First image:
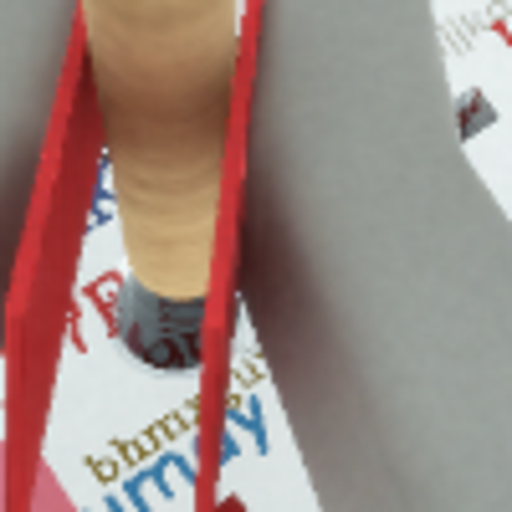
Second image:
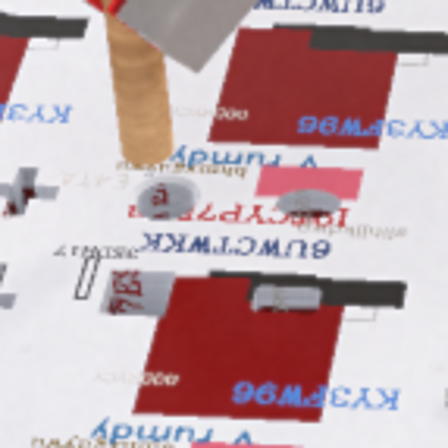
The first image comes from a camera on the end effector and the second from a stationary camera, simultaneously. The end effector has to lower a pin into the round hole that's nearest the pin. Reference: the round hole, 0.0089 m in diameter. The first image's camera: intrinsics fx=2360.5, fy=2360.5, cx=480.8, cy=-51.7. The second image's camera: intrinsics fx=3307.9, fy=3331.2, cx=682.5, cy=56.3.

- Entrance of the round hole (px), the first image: (177, 305)
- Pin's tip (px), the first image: (183, 242)
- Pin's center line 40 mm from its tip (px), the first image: (161, 9)
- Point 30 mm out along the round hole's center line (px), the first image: (165, 164)
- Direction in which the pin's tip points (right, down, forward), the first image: [-0.09, 0.41, 0.91]
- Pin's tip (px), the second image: (147, 149)
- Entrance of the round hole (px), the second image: (164, 197)
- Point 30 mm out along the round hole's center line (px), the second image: (144, 39)
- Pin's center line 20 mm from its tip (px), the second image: (135, 42)
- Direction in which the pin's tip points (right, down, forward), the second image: [-0.01, 0.79, 0.62]
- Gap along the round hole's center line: 10 mm
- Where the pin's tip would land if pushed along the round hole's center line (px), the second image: (154, 201)
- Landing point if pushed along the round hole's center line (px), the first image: (186, 285)

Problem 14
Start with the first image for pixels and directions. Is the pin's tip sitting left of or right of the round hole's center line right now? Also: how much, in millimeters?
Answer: Right, 1 mm

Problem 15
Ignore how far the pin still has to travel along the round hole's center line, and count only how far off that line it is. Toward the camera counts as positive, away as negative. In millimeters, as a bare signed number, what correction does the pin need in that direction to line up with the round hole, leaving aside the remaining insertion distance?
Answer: 1
